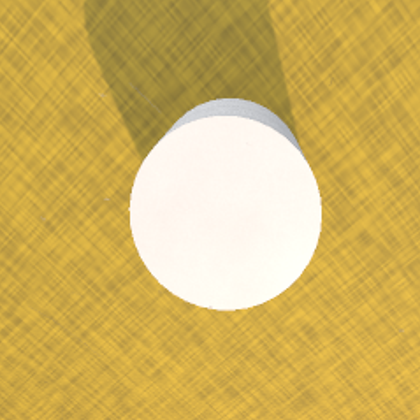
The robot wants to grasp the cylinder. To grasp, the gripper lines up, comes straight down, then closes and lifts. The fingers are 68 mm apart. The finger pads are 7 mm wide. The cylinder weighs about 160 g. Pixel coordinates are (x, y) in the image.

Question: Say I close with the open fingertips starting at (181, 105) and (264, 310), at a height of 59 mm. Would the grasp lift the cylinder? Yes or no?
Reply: Yes
